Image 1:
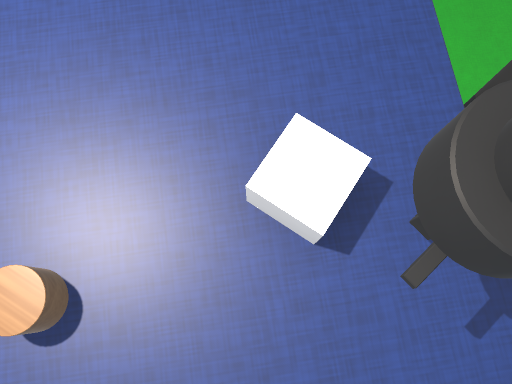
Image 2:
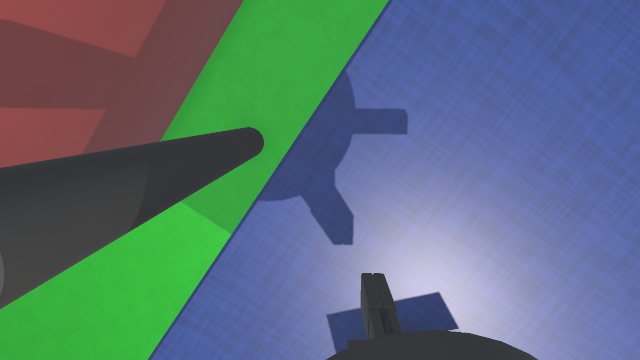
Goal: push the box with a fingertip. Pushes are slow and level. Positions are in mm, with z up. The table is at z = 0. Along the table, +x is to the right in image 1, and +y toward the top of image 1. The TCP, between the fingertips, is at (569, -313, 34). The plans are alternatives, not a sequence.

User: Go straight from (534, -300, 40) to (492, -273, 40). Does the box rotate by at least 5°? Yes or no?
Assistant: Yes

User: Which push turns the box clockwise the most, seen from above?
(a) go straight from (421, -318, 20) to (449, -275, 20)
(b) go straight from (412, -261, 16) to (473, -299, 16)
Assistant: (a)

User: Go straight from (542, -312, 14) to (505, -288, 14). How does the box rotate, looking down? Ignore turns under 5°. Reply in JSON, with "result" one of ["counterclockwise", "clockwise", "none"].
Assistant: {"result": "none"}
